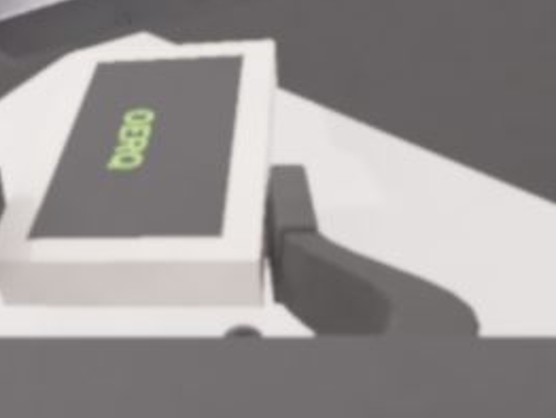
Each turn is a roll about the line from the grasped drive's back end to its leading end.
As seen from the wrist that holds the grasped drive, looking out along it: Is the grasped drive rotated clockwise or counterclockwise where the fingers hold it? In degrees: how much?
counterclockwise, 7 degrees

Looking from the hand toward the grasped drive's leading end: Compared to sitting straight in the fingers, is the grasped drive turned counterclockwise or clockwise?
counterclockwise
